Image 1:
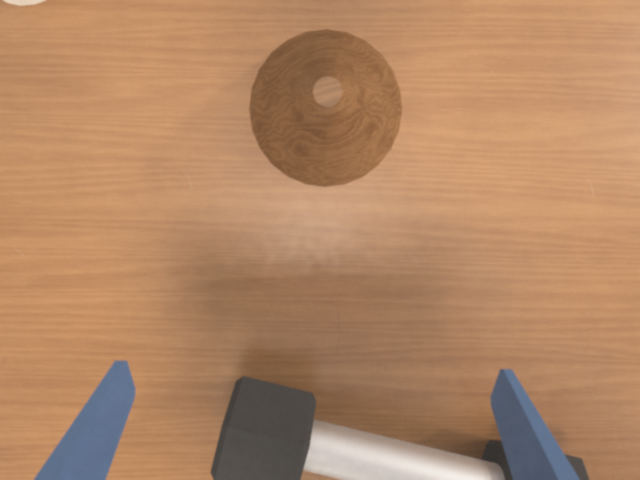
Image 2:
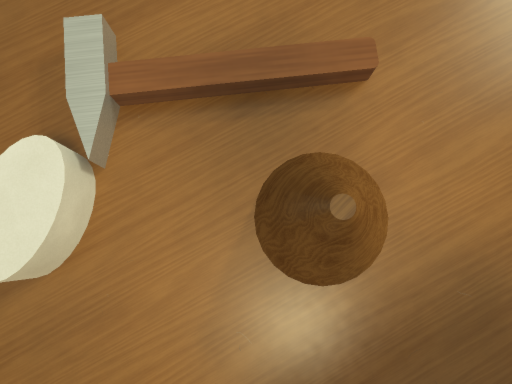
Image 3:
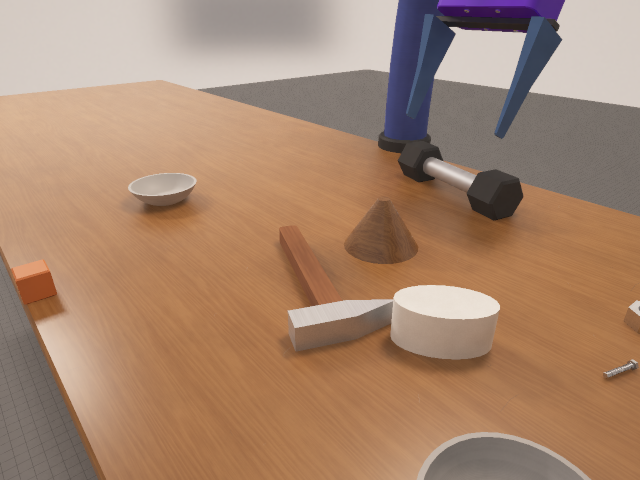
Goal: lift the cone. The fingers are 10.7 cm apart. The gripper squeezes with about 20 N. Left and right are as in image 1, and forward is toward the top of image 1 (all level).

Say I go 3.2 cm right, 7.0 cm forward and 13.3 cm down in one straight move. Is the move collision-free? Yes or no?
No
